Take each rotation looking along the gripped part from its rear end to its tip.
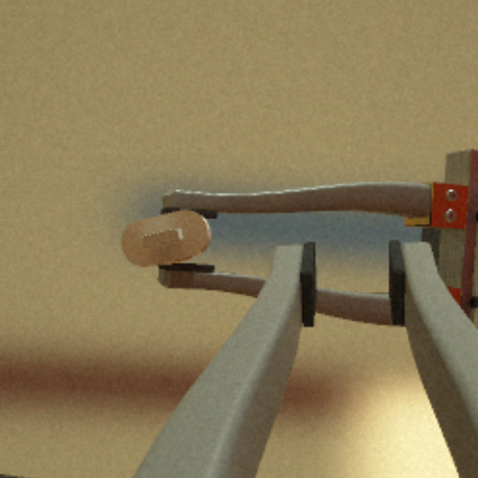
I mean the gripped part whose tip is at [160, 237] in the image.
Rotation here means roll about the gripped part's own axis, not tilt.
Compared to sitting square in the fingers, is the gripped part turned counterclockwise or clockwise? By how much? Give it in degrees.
Clockwise, 17°
